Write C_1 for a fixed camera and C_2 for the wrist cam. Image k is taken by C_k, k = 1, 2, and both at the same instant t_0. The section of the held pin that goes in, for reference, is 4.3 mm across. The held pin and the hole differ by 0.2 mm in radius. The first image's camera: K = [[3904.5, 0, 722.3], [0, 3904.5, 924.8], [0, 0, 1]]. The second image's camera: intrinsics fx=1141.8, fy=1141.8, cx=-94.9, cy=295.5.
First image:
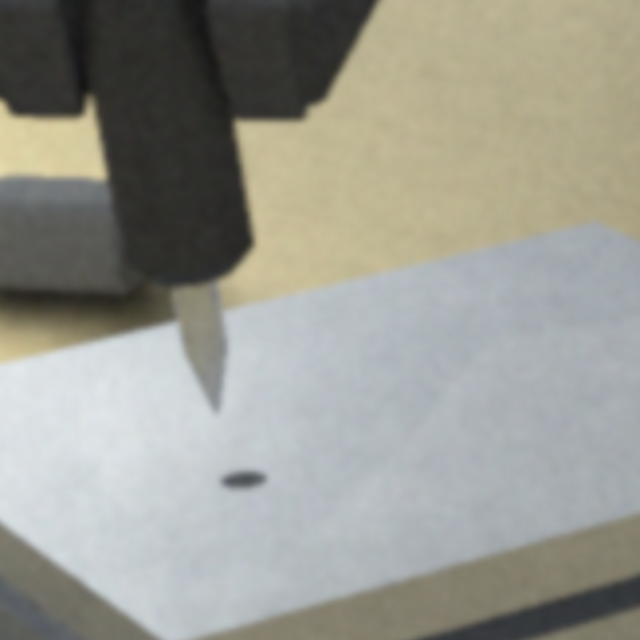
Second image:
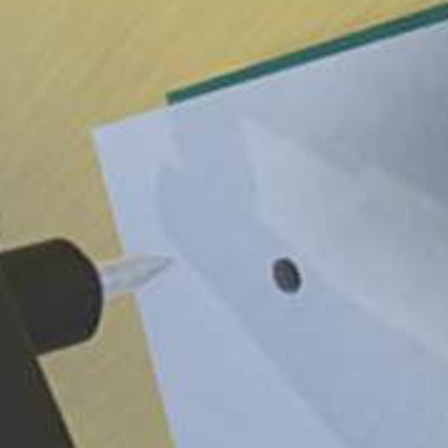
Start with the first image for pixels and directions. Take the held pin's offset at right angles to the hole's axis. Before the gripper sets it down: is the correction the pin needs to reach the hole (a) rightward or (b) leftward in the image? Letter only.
a
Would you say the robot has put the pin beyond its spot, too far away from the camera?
No
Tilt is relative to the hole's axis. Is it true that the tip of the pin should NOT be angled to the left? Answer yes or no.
no
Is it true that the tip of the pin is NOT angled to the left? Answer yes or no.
yes
